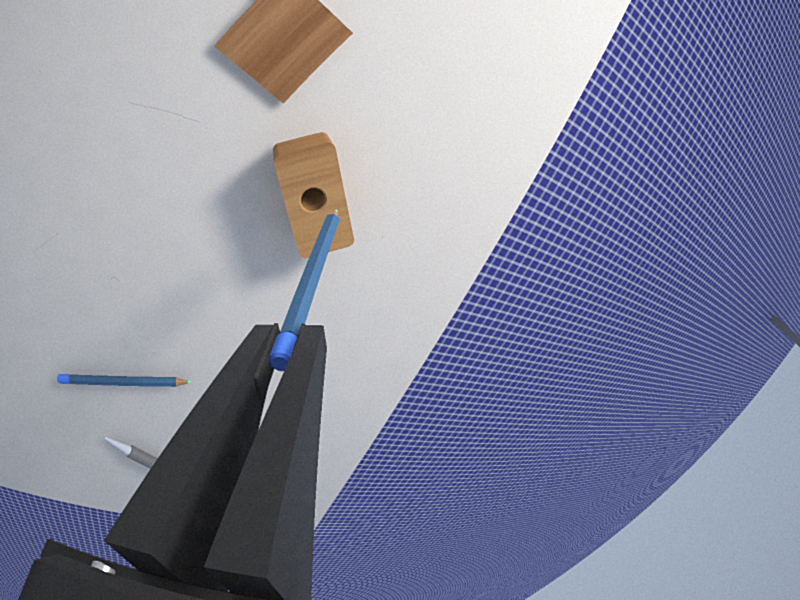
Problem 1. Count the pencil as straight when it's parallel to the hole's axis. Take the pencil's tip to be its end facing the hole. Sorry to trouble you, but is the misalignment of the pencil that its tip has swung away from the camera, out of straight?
Yes
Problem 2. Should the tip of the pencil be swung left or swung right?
It should be swung left.
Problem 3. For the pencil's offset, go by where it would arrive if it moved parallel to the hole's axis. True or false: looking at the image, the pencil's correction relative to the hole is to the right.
False
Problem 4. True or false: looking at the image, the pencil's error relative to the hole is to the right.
True
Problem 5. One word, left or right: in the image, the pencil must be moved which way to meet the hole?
left
